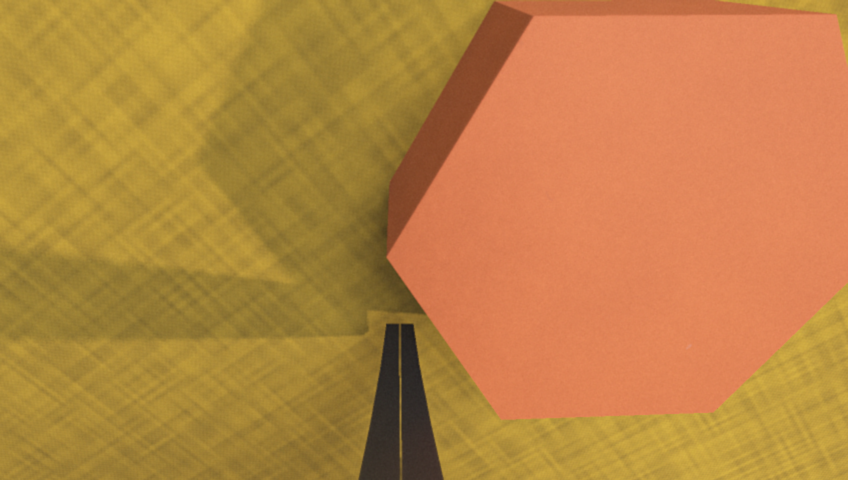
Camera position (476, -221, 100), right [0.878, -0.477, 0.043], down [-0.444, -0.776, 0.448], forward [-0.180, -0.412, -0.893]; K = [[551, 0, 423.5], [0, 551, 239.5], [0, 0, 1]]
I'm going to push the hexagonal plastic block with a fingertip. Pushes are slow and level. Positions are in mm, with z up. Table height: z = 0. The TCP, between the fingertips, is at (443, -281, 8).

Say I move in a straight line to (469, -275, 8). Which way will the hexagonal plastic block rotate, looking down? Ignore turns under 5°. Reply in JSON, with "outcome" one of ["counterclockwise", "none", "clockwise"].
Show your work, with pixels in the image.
The push goes from (399, 340) to (504, 258).
In the image, it goes mostly right.
The center of mass is at (605, 210). Projected to the push's height, it's at (592, 194).
The push's line passes through the center of mass.
Pushing right, through the center of mass, slides it with almost no turn.
Answer: {"outcome": "none"}

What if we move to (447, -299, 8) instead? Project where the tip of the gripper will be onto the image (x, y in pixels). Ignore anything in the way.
(458, 390)
